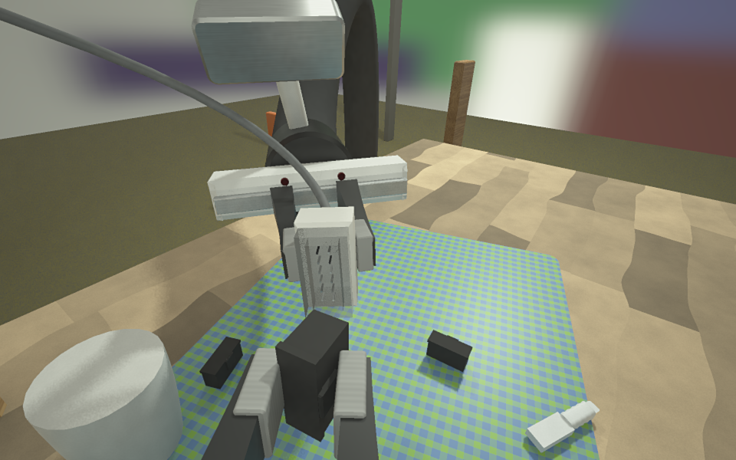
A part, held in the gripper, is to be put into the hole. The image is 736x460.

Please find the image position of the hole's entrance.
(324, 280)

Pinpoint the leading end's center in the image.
(332, 352)

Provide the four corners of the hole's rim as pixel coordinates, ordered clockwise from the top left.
(304, 246), (337, 245), (343, 310), (313, 311)

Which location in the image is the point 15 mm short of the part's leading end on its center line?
(301, 393)

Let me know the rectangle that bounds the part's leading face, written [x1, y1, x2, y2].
[314, 308, 349, 392]

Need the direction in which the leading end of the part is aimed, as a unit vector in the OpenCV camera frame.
[0.44, -0.42, 0.79]

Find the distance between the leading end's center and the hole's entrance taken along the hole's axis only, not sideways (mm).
31.9 mm

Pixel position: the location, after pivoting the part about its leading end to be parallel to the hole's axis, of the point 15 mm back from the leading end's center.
(326, 398)

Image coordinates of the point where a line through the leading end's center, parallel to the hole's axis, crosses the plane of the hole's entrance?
(340, 286)

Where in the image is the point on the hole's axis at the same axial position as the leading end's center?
(312, 345)

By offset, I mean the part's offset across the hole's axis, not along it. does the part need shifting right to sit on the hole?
no

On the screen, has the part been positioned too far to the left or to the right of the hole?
It has been positioned too far to the right.

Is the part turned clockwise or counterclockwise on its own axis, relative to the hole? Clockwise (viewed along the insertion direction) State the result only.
Clockwise

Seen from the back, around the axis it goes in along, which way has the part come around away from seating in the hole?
Clockwise

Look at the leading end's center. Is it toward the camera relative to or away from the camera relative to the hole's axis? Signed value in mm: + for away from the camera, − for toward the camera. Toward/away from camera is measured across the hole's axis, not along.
1.6

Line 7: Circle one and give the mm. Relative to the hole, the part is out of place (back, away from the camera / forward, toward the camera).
Back, away from the camera, 1.6 mm

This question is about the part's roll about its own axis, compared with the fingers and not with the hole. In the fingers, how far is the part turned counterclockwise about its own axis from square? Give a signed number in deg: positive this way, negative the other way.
1

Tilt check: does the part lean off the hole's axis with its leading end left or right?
Right

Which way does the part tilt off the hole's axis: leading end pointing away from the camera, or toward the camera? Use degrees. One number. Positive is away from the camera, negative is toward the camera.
-6

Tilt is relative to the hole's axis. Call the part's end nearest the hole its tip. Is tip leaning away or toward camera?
toward
